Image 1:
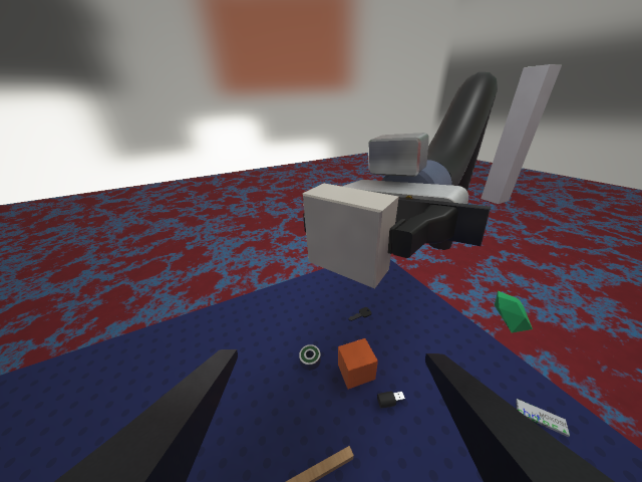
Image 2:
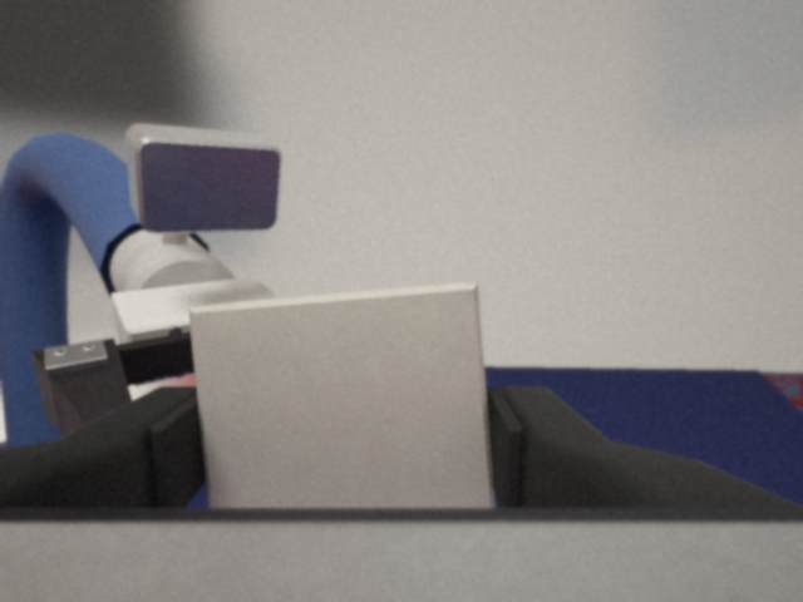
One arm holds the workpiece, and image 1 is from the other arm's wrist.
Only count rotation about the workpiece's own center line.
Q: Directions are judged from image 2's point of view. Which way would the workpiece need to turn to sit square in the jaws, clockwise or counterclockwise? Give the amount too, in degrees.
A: 5° clockwise
